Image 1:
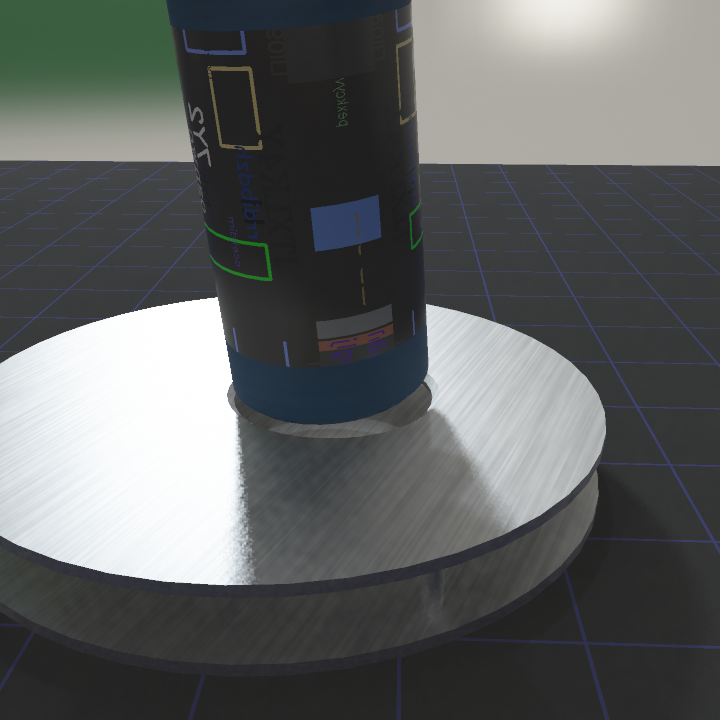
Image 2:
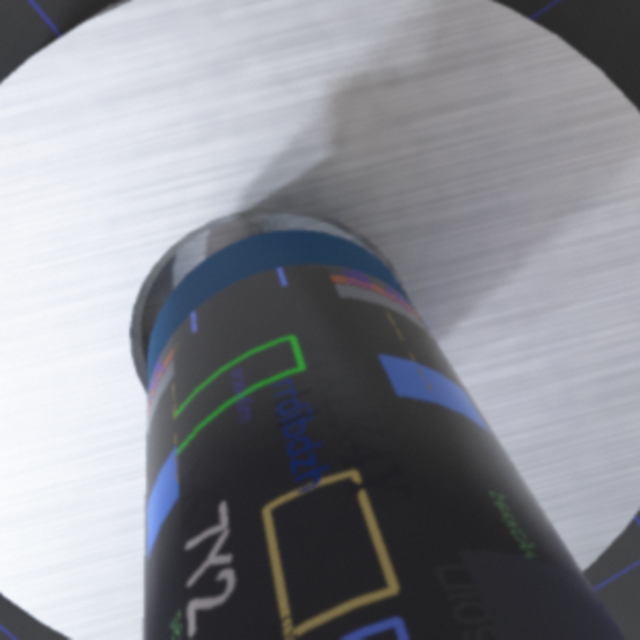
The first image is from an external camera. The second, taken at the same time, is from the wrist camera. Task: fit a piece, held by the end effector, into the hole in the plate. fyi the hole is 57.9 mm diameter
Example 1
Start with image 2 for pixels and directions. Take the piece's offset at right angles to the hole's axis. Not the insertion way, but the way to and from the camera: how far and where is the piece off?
1.1 mm too close to the camera
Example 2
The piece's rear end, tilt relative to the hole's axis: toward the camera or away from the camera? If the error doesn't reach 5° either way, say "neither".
neither
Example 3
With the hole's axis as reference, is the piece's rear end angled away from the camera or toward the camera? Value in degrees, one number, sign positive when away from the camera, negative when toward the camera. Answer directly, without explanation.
-1
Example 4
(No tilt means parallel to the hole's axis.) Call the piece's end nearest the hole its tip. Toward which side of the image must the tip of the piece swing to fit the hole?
Right
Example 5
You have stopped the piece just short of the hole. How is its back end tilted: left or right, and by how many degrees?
Right, 8°
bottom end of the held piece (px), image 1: (331, 374)
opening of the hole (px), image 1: (333, 389)
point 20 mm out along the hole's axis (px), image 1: (332, 325)
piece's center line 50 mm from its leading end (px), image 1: (312, 208)
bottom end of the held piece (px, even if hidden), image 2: (284, 347)
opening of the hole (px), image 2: (274, 338)
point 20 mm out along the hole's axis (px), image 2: (273, 392)
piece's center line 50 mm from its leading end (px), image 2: (332, 516)
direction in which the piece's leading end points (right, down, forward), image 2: [-0.25, -0.30, 0.92]
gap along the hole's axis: 5.7 mm
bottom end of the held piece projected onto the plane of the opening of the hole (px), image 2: (284, 333)
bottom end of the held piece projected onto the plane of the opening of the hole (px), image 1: (331, 392)
